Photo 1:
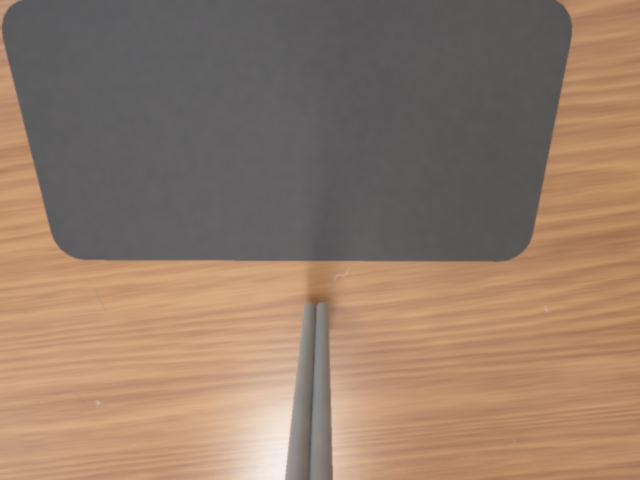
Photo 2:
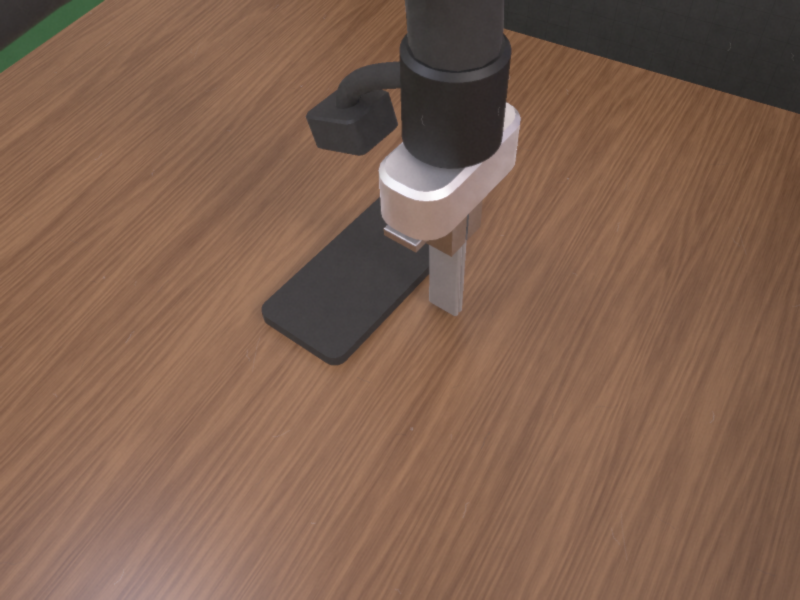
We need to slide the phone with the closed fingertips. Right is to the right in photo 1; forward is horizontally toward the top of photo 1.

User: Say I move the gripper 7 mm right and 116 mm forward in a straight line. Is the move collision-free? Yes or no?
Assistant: No
